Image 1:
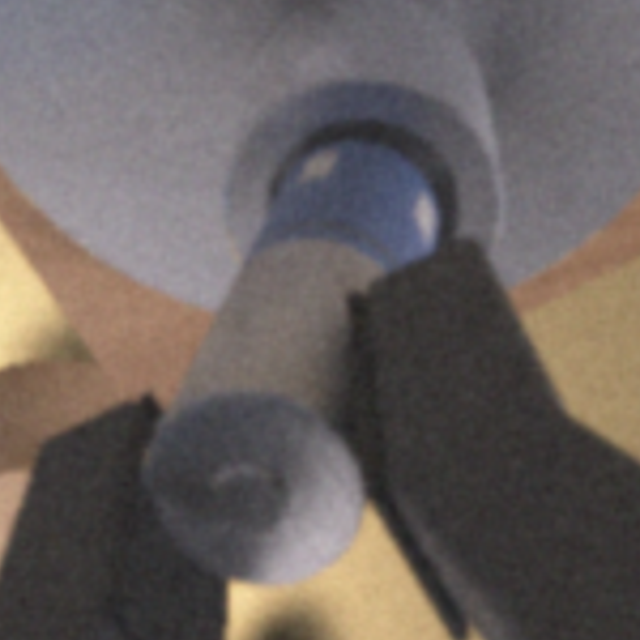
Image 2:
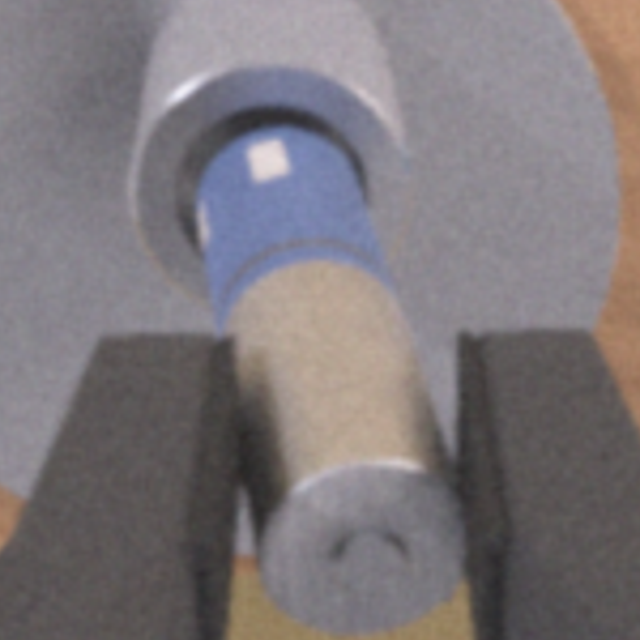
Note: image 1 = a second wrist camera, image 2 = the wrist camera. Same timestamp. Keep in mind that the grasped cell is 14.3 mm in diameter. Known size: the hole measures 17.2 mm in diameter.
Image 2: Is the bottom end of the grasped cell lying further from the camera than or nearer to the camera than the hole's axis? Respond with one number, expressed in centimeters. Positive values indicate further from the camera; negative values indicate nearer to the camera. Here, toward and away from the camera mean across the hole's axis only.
+0.01
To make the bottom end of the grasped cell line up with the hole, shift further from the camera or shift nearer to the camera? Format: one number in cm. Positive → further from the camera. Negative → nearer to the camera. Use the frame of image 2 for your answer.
-0.01
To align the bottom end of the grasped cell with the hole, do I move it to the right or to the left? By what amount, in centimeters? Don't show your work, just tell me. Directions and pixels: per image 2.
Left, 0.06 cm
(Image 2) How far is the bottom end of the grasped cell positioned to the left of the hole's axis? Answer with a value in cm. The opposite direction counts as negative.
-0.06
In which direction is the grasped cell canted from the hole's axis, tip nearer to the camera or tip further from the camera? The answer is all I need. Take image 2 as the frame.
Nearer
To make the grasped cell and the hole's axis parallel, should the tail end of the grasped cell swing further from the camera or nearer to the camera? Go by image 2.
Nearer
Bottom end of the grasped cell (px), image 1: x=357, y=217
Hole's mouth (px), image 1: x=362, y=211
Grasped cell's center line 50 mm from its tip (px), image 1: x=252, y=493
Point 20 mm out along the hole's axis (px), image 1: x=360, y=304
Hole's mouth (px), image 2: x=271, y=197
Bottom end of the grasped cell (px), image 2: x=278, y=201
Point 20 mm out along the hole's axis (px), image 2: x=274, y=296
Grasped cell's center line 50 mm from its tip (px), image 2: x=367, y=554
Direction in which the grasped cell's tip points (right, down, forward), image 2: [-0.16, -0.54, 0.83]
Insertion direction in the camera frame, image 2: [-0.06, -0.48, 0.87]
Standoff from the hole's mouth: 0.09 cm
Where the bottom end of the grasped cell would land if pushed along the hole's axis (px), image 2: x=278, y=197
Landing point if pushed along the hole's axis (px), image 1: x=357, y=213
